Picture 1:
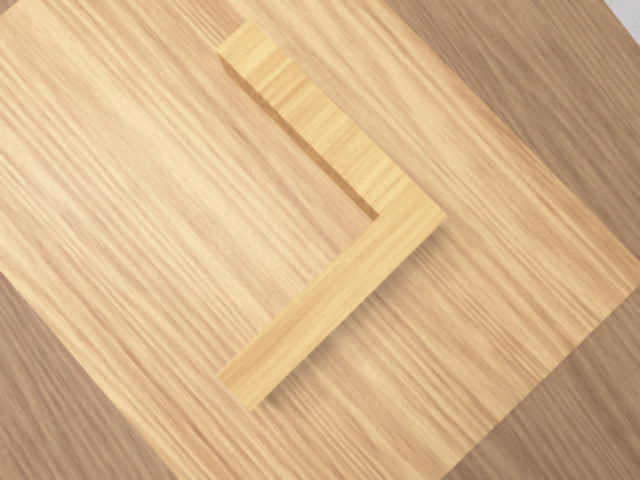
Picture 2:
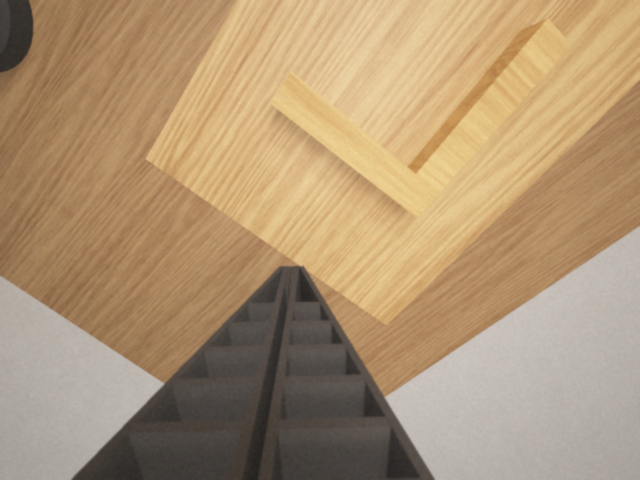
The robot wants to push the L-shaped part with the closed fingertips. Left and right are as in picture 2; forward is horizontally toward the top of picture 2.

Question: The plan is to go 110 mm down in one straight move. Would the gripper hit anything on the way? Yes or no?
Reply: No
